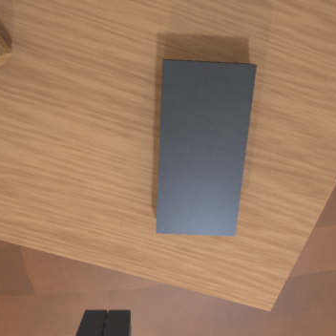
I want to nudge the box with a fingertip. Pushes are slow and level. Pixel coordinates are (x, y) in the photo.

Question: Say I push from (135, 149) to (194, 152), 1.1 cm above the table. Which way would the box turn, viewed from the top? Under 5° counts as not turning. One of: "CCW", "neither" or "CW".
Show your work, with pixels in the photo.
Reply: In the photo, it goes mostly right.
The center of mass is at (200, 152).
The push's line passes through the center of mass.
Pushing right, through the center of mass, slides it with almost no turn.
Answer: neither
